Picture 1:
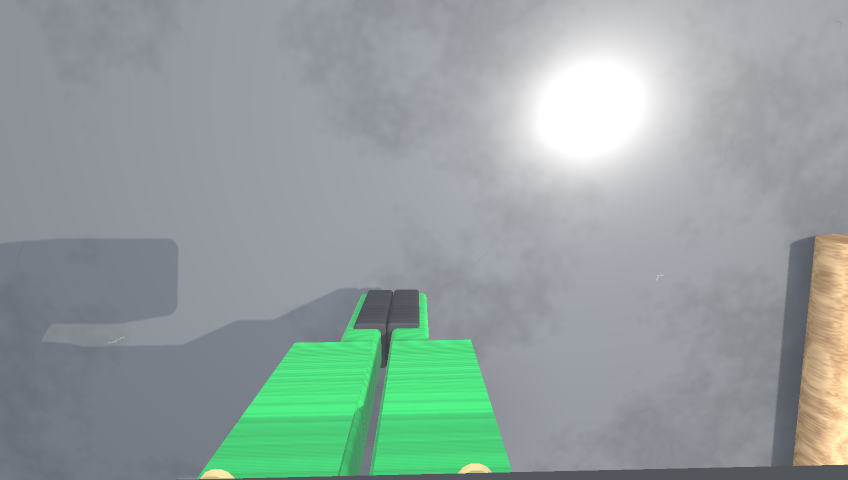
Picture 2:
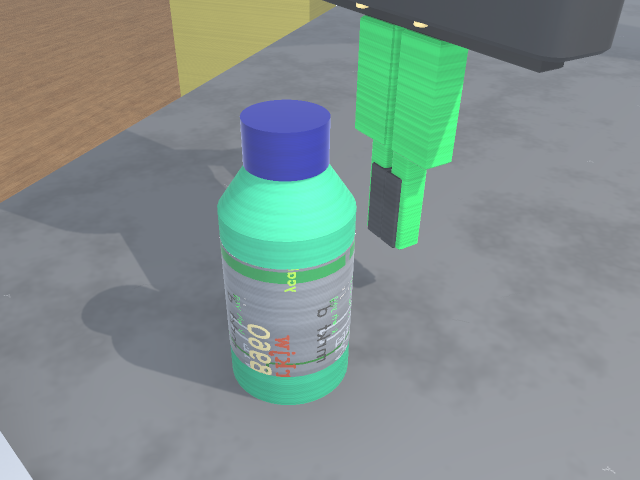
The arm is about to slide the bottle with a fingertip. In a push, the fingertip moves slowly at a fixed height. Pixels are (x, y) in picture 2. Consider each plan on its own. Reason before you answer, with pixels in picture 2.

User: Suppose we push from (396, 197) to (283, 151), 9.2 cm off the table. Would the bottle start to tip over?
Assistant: Center of mass: (288, 270)
The push is 9.2 cm up, and the edge of the base is 2.3 cm past the center of mass.
Tipping takes table friction over about 0.2, and most tables have more.
Answer: Yes.

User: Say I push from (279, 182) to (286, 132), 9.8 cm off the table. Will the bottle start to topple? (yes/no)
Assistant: Center of mass: (288, 270)
The push is 9.8 cm up, and the edge of the base is 2.3 cm past the center of mass.
Tipping takes table friction over about 0.2, and most tables have more.
Answer: yes
